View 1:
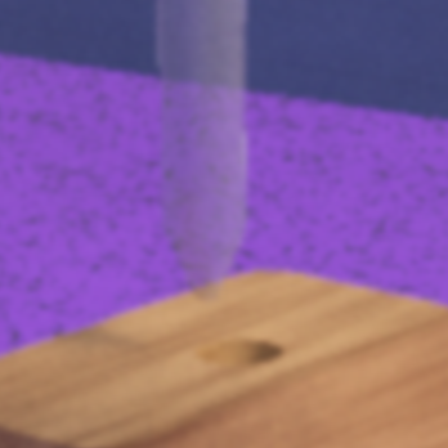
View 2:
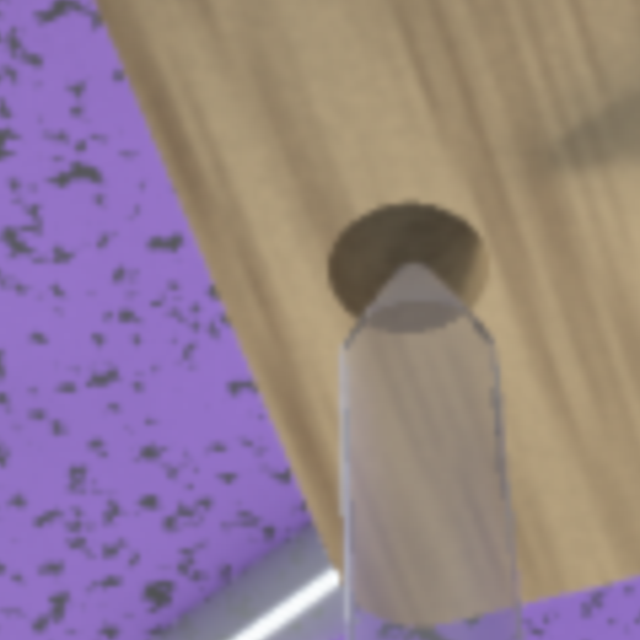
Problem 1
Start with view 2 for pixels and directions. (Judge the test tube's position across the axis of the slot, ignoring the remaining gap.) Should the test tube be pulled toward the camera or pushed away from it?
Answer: pushed
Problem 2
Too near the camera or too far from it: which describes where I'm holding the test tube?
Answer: Too near the camera.
